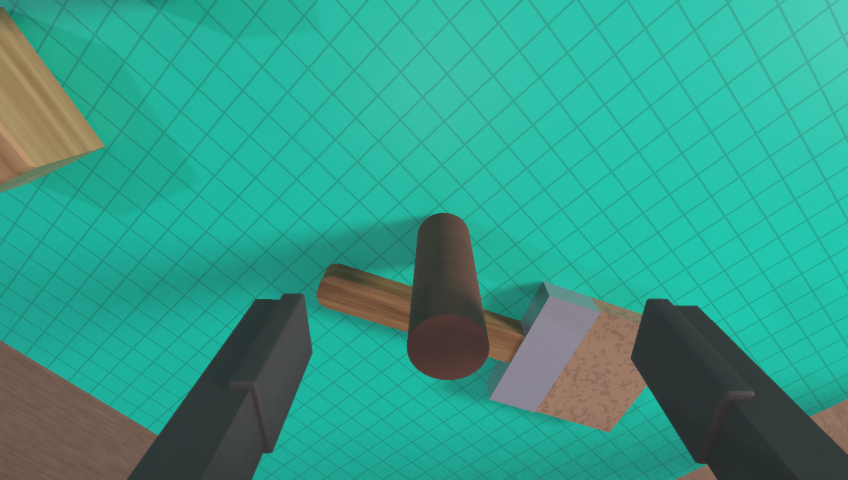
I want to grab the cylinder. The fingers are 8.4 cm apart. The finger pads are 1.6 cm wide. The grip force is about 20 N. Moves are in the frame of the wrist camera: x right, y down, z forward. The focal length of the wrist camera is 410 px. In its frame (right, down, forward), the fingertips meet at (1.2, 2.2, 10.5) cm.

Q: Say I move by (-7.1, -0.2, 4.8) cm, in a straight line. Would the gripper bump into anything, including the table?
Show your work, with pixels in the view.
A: Path of the gripper's tip: (471, 326) to (265, 294)
Height above the table: 8.6 cm to 4.4 cm
After 4.3 cm, a finger hits the cylinder at (483, 326).
Answer: Yes.

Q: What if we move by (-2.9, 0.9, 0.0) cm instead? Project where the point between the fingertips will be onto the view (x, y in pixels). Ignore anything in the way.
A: (357, 360)

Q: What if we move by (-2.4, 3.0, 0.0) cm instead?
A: (379, 445)

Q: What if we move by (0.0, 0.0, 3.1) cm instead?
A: (460, 306)
